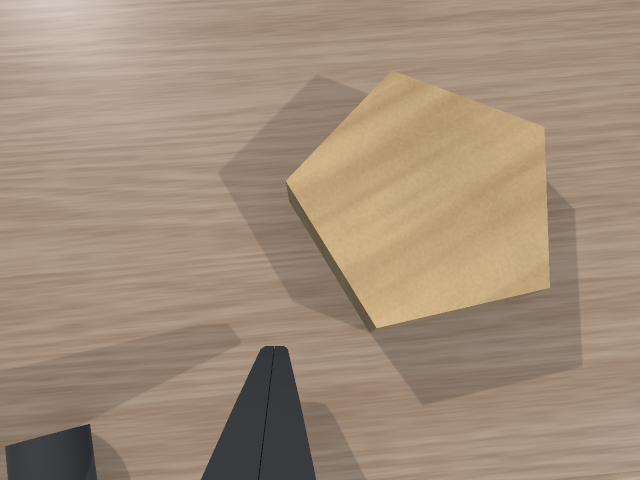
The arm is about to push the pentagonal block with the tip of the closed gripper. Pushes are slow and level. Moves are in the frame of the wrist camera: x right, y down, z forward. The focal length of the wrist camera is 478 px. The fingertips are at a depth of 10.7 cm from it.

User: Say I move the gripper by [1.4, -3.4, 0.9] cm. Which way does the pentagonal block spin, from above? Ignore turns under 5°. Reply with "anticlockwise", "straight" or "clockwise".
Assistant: clockwise
